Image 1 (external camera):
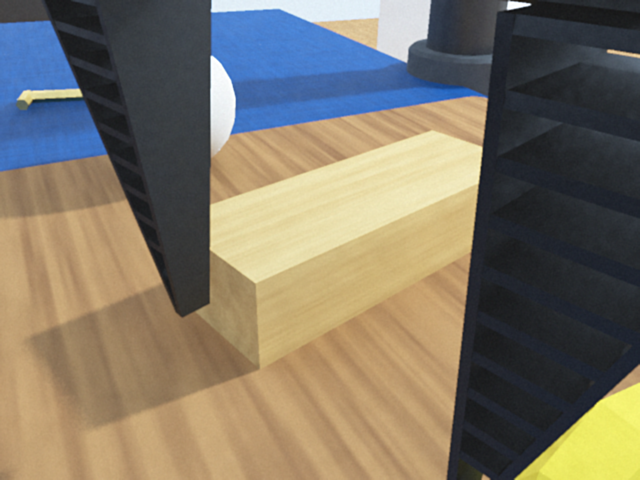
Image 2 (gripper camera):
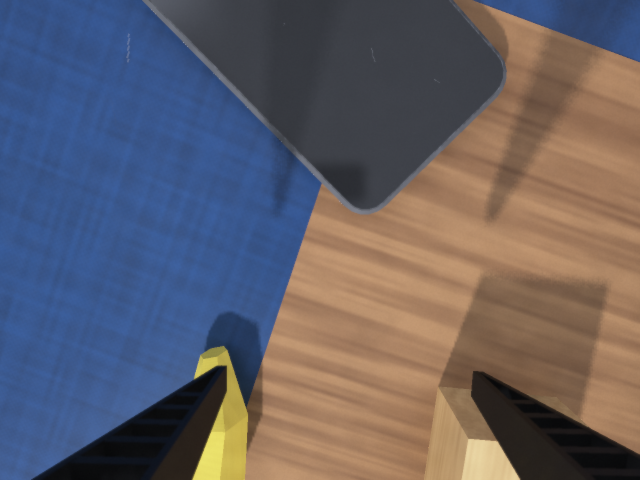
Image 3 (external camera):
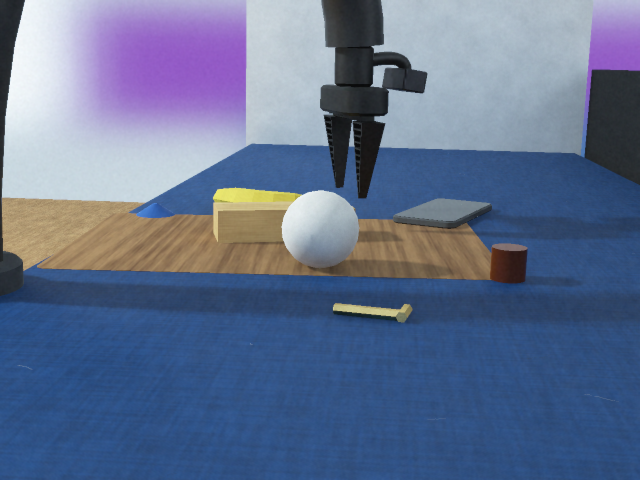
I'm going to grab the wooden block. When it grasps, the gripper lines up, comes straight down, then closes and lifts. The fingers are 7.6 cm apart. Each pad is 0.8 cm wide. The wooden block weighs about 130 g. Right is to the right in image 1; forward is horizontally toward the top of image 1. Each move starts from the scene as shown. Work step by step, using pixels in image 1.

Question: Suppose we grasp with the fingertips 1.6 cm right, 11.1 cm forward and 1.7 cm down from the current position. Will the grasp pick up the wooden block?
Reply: Open fingertips: [283, 185] and [429, 250]
Their height above the table: 1.7 cm
Way in: clear.
The fingers overlap it by 1.5 cm from their tips.
Width at the pads: 4.8 cm
Once gripped, the pads press on it head-on.
Weight: about 130 g
Center of mass: [364, 224], 0.0 cm horizontally from the middle of where it's gripped
The pads can hold that.
Answer: Yes.

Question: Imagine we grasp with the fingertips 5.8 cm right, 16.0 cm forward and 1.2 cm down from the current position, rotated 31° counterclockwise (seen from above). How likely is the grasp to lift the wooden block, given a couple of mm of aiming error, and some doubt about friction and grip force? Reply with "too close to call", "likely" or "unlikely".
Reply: Open fingertips: [356, 149] and [522, 166]
Their height above the table: 2.1 cm
Way in: clear.
The fingers overlap it by 1.0 cm from their tips.
They meet a corner or a slope.
That's too steep for friction to hold.
Answer: unlikely

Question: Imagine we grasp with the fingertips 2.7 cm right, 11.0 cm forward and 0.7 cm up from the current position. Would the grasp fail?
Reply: Open fingertips: [311, 134] and [472, 192]
Their height above the table: 4.0 cm
Way in: clear.
Between the pads: nothing. They close 0.9 cm short of it.
Answer: Yes.

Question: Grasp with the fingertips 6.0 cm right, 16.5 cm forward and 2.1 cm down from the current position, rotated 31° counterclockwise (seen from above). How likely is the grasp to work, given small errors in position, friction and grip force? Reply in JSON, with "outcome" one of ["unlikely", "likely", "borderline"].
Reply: Open fingertips: [359, 162] and [521, 179]
Their height above the table: 1.3 cm
Way in: clear.
The fingers overlap it by 1.8 cm from their tips.
They meet a corner or a slope.
That's too steep for friction to hold.
Answer: {"outcome": "unlikely"}
